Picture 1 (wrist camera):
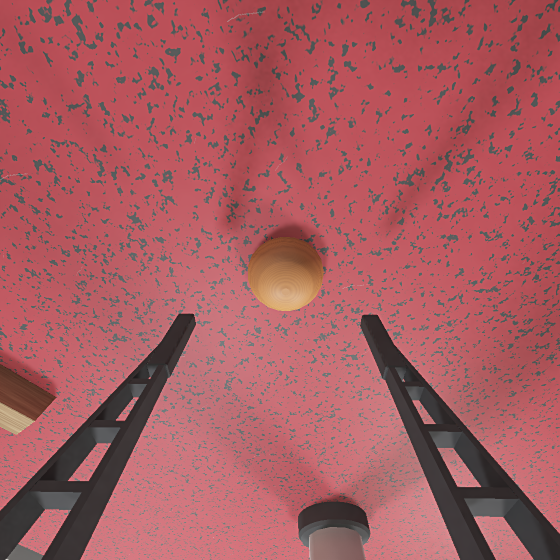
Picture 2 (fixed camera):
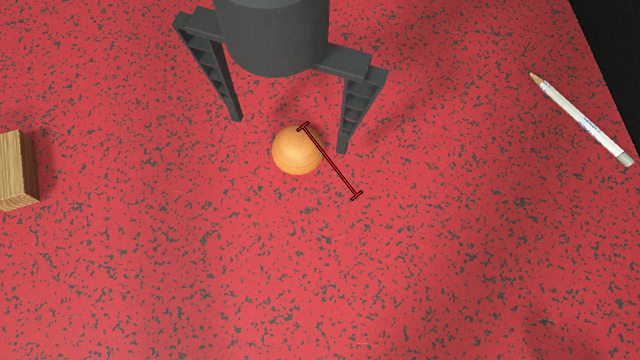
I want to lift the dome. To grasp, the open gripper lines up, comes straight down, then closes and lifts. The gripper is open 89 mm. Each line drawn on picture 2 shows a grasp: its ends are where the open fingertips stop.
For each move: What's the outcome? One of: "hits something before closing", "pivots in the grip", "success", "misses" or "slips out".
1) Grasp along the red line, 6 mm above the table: hits something before closing
